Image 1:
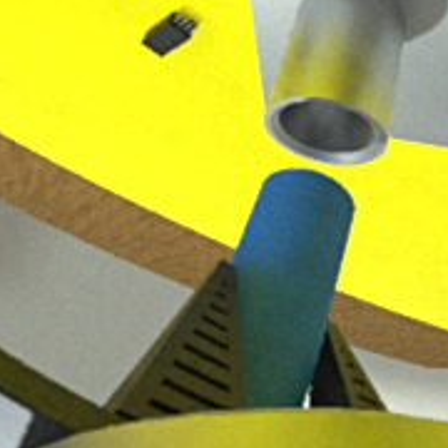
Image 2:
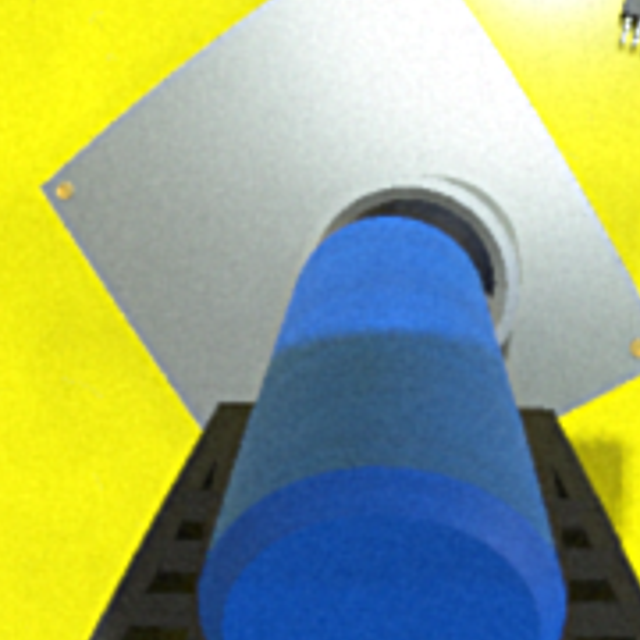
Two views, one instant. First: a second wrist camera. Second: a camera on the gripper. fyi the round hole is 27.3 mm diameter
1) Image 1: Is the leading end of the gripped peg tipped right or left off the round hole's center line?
right
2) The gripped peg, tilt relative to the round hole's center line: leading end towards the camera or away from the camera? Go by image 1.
away
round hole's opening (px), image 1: (324, 134)
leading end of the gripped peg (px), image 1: (309, 195)
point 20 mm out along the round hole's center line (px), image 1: (308, 199)
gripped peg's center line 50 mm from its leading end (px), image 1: (250, 372)
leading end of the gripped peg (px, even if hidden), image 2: (388, 303)
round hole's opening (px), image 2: (406, 285)
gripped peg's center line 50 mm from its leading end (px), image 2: (383, 525)
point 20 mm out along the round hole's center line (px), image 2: (386, 305)
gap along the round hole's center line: 18.9 mm
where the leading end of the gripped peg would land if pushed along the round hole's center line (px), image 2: (407, 285)
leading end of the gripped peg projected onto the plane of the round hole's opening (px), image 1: (324, 134)
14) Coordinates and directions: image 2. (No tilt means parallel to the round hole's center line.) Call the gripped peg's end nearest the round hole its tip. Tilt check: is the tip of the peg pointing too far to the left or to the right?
left
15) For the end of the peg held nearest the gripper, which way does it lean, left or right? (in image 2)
right
